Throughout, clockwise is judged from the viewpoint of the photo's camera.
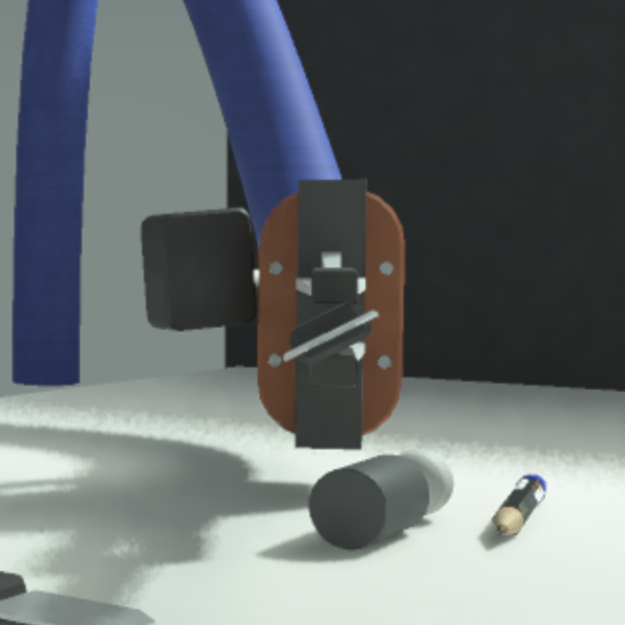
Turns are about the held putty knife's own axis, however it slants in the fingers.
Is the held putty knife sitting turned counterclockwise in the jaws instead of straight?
yes
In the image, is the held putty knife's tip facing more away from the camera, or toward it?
toward
